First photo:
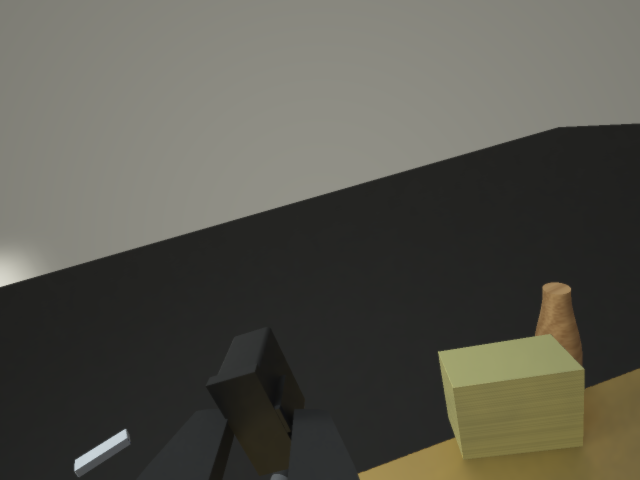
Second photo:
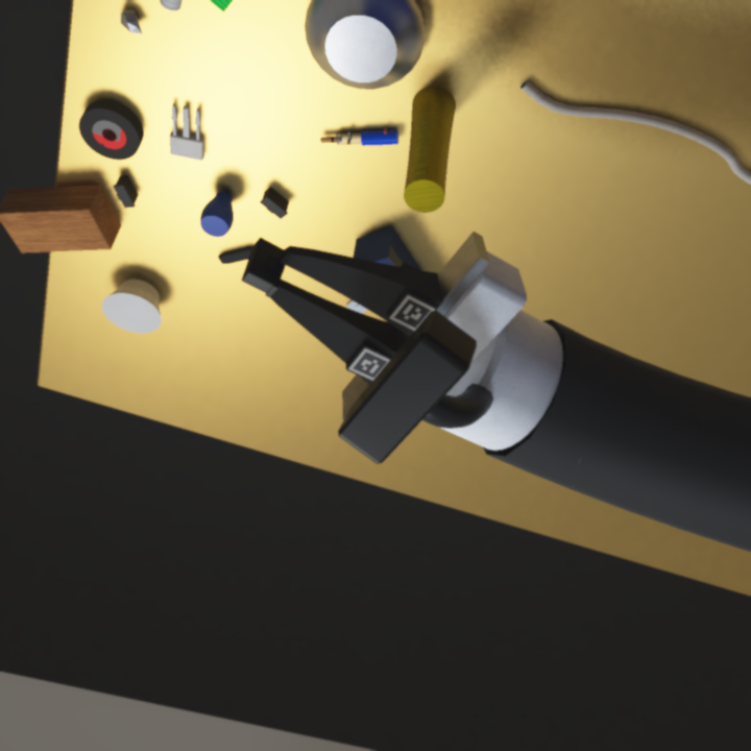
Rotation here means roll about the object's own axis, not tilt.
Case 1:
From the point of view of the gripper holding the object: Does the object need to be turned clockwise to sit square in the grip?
Yes
